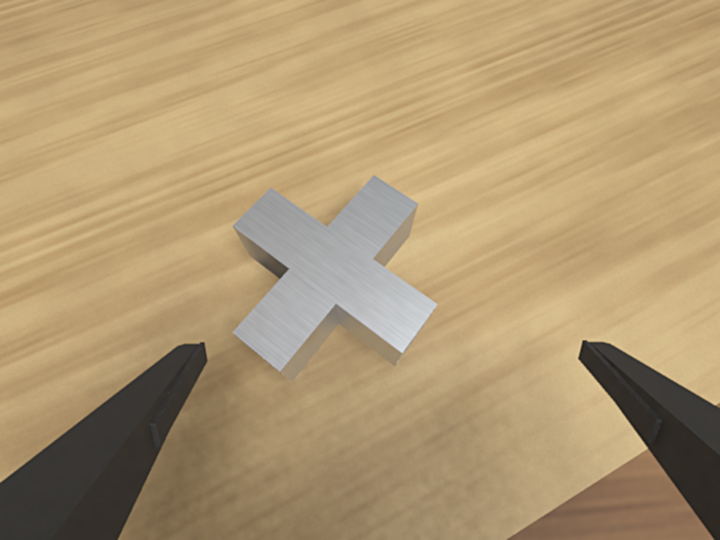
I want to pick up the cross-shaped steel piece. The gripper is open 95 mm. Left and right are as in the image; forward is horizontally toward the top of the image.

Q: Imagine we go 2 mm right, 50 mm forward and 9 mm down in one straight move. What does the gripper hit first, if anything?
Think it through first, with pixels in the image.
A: Path of the gripper's tip: [394, 350] to [391, 199]
Height above the table: 52 mm to 42 mm
Nothing is in the way.
Answer: Nothing
